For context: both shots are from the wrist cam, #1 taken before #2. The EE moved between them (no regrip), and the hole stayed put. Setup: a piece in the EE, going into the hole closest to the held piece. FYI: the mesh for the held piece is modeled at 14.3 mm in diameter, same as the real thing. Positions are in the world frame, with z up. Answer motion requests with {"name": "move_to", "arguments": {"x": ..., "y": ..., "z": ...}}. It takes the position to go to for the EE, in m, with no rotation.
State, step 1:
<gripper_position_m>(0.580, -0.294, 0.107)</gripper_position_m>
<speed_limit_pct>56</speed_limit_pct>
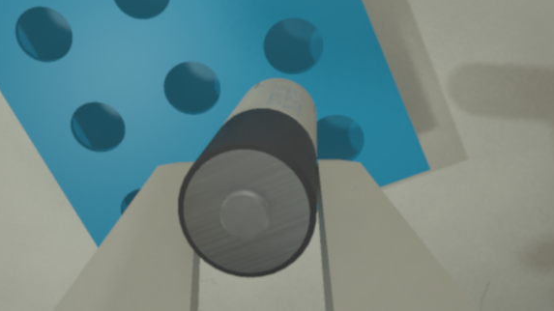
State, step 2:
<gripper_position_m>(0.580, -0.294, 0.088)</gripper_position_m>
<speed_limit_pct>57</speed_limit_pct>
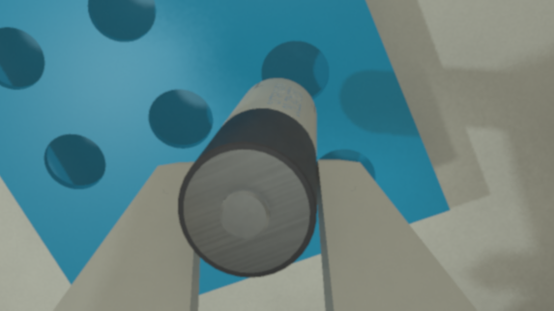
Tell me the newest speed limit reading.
57%
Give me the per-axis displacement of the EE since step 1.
(0.000, 0.000, -0.019)
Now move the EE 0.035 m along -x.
{"name": "move_to", "arguments": {"x": 0.545, "y": -0.294, "z": 0.088}}
